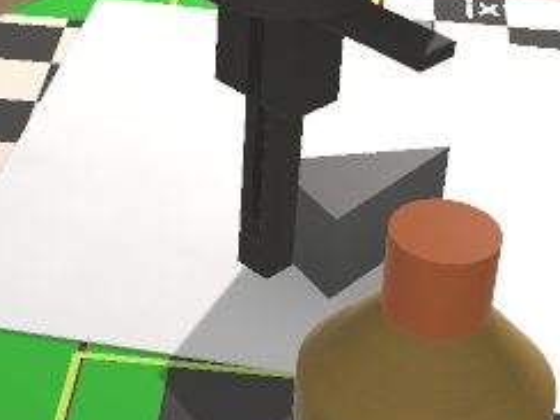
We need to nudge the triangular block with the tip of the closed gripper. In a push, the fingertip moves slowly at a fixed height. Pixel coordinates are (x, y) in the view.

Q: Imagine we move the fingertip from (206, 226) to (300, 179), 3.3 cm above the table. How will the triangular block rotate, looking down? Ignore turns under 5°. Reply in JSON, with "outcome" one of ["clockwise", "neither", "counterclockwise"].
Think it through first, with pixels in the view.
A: In the view, it goes mostly right.
The center of mass is at (349, 214). Projected to the push's height, it's at (352, 184).
The push's line passes above the center of mass.
Pushing right, above the center of mass, turns it clockwise.
Answer: {"outcome": "clockwise"}
